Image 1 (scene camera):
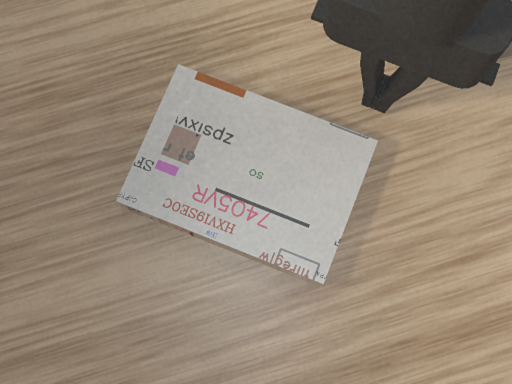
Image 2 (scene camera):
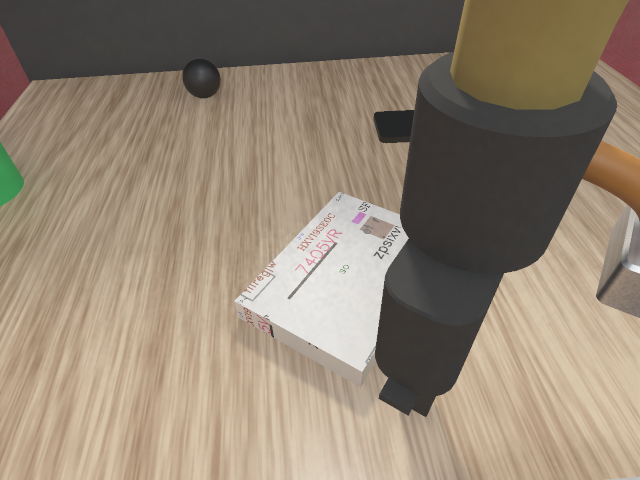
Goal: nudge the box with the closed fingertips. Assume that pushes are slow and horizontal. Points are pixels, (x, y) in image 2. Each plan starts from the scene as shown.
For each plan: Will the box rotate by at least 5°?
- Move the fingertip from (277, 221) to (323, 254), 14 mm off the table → No
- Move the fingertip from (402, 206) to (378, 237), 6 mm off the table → No
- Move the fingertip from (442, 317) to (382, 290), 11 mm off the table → No
